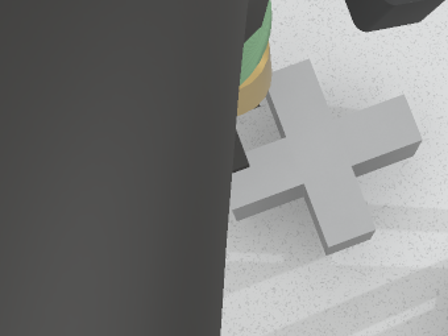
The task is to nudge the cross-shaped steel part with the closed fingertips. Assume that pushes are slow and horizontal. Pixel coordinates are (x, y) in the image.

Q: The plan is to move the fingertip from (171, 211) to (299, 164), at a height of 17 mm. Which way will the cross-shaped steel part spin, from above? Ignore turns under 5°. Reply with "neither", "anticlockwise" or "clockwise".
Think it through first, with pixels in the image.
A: In the image, it goes mostly right.
The center of mass is at (317, 159).
The push's line passes through the center of mass.
Pushing right, through the center of mass, slides it with almost no turn.
Answer: neither
